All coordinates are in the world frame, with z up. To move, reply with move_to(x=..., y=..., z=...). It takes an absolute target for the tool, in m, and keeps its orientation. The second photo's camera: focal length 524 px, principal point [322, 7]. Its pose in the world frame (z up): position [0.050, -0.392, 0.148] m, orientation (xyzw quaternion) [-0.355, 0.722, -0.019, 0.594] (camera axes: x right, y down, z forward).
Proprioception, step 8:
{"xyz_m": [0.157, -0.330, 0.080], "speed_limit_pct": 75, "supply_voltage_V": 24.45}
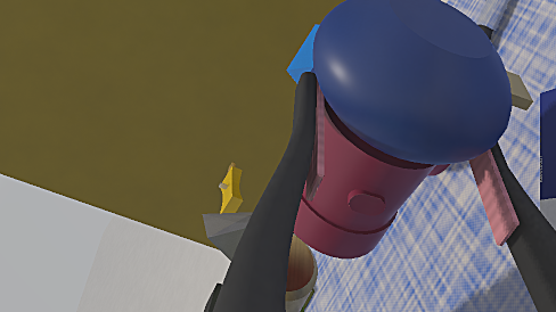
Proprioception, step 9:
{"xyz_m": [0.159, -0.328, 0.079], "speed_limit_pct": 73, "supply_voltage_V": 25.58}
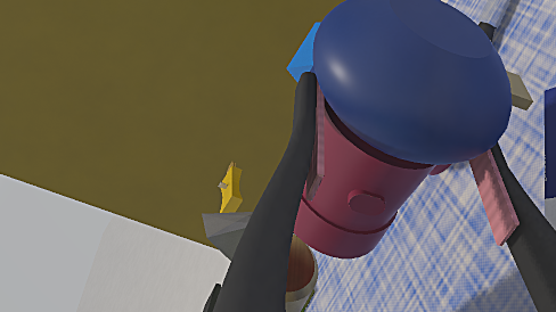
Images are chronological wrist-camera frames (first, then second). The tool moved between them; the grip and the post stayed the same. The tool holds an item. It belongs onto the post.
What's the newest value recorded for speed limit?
73%
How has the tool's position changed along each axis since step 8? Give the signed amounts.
[0.002, 0.002, -0.001]
